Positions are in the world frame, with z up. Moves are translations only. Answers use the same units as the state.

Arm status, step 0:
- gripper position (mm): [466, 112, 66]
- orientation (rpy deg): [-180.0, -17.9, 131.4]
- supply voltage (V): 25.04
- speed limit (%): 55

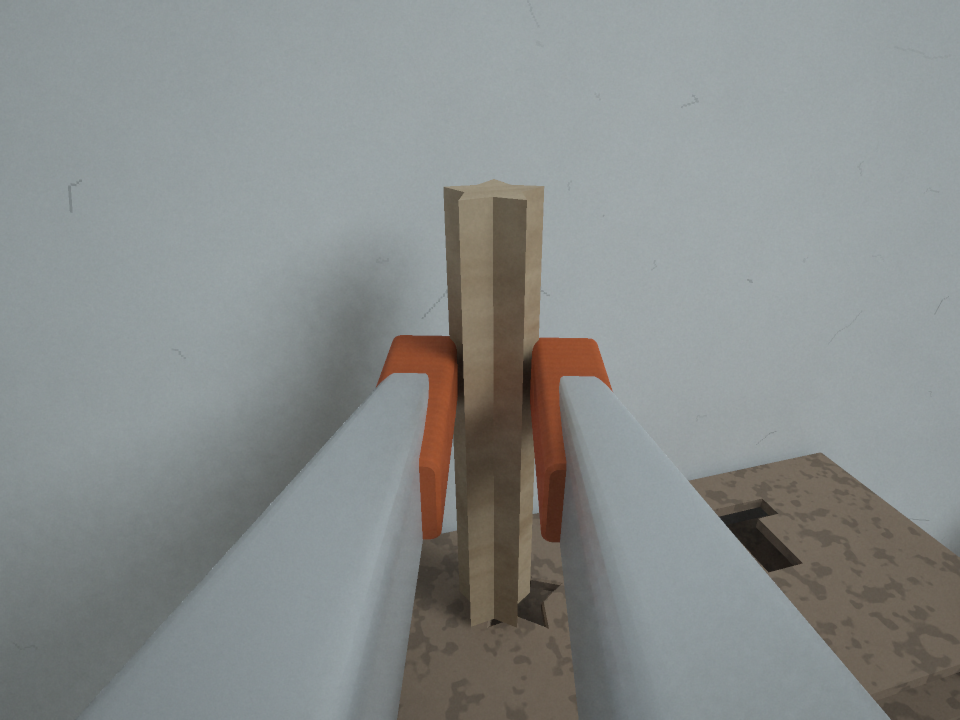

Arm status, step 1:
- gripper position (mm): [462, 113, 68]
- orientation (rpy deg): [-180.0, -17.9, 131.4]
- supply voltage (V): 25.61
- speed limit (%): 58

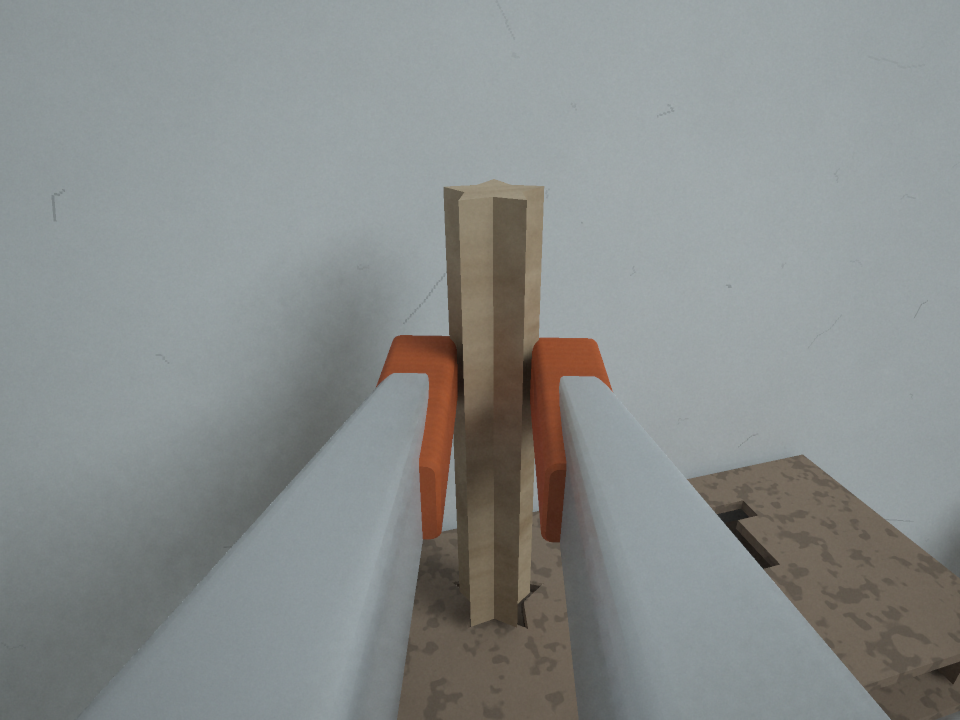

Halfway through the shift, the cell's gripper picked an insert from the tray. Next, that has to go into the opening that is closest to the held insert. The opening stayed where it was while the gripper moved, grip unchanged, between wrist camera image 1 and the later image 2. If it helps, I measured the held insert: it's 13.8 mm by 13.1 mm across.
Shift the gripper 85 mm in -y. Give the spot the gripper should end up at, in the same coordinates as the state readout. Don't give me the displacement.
[462, 28, 68]
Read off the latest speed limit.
58%
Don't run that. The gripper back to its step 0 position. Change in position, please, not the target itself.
[4, -1, -2]
